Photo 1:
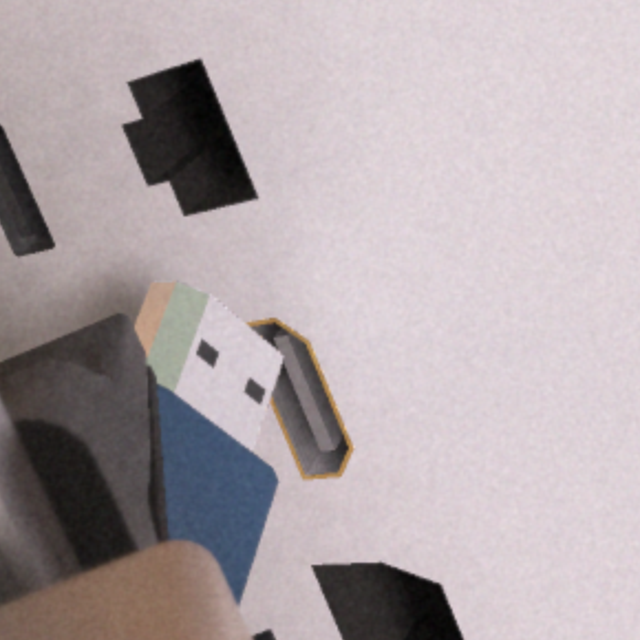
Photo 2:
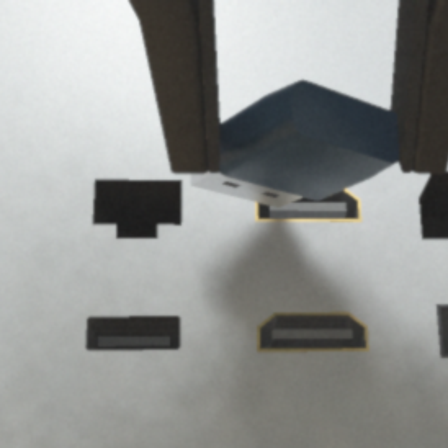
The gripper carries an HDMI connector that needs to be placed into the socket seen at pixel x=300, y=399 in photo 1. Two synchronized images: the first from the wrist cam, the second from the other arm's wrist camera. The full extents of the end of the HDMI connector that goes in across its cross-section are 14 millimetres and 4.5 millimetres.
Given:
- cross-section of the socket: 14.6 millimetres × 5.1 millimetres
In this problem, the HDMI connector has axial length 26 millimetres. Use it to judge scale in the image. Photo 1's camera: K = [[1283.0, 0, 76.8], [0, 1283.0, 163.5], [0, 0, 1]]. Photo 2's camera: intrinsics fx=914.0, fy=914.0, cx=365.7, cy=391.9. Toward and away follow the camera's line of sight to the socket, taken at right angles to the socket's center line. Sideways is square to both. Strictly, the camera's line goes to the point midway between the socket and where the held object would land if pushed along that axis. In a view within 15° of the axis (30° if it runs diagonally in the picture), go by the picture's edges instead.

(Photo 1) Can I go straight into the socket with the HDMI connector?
No. Tilt the HDMI connector's tail end 18 degrees to the left and 30 degrees nearer to the camera, pivoting on its tip. Shift the HDMI connector 0.008 m to the right and 0.006 m further from the camera. Then slide it straight in.
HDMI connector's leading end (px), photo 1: (227, 323)
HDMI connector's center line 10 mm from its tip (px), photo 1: (186, 438)
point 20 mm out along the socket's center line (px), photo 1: (200, 541)
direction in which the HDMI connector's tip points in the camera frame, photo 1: [0.37, -0.83, 0.43]
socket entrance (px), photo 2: (308, 203)
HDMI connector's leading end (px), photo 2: (235, 181)
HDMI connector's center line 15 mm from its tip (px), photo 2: (296, 150)
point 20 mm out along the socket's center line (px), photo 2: (315, 120)
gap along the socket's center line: 0.006 m
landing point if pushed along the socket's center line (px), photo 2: (236, 203)
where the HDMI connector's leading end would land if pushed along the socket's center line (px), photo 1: (255, 291)
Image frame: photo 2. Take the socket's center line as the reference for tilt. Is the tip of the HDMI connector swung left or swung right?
It's swung left.
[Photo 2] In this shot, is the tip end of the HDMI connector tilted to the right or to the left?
It's tilted to the left.
